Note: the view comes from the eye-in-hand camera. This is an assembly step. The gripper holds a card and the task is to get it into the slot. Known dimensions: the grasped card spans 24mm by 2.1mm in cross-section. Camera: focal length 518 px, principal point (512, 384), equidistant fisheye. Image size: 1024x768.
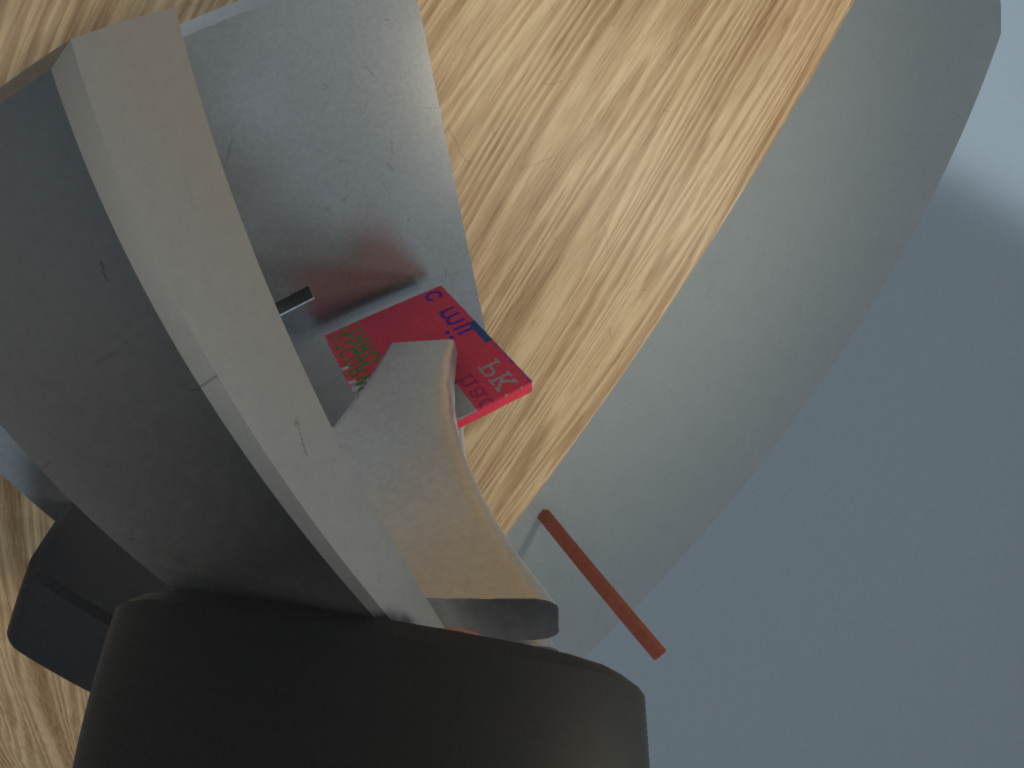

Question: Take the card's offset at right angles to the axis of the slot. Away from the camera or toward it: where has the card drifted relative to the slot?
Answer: Away from it

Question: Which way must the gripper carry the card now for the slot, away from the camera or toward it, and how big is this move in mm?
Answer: Toward the camera, 10 mm.

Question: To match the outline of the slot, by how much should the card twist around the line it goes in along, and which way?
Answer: Anticlockwise, 3°.

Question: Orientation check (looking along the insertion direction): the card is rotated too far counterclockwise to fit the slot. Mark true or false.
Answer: False

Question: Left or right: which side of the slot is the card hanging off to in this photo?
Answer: right

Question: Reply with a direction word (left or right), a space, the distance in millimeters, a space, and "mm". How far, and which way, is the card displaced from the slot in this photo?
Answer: right 23 mm

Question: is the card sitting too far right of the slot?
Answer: yes
